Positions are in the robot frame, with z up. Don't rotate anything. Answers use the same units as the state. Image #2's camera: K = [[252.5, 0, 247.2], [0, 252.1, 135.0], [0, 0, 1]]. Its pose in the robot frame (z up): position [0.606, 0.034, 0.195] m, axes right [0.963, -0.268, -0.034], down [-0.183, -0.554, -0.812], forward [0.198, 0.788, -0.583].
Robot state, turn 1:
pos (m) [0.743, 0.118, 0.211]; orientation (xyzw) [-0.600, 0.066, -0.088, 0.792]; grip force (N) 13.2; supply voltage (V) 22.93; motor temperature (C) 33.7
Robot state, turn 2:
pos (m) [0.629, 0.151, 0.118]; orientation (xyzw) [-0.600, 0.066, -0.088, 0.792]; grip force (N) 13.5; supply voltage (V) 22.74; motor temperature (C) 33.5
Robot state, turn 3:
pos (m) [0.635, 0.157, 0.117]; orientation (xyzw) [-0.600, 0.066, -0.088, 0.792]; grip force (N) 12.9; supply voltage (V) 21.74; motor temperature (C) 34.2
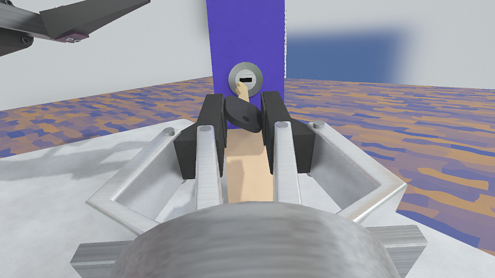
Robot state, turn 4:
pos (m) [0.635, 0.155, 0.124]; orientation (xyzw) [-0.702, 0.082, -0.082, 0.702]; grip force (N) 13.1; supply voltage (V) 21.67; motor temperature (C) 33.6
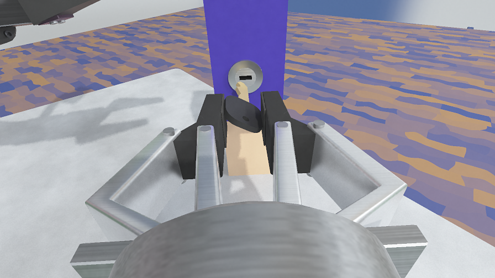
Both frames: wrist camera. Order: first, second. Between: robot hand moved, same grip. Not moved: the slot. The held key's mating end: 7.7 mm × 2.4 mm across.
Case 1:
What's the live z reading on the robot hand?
0.124
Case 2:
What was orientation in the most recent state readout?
[-0.702, 0.082, -0.082, 0.702]
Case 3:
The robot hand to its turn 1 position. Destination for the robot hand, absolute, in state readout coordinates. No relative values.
[0.743, 0.118, 0.211]
